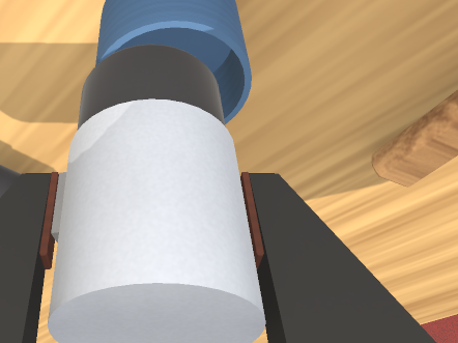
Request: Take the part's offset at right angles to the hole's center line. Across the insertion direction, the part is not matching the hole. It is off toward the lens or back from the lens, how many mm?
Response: Back from the lens, 2 mm.
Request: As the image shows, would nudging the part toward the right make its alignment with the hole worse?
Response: No
